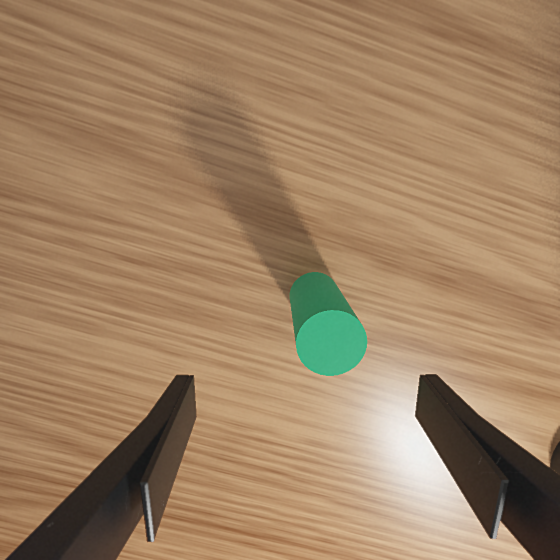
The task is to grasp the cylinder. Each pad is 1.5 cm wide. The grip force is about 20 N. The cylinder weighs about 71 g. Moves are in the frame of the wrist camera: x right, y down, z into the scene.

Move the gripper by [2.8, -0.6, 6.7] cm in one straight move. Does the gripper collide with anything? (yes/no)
no

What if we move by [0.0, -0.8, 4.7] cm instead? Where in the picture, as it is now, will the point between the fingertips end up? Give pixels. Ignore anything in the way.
[298, 342]

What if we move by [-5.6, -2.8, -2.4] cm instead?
[85, 311]
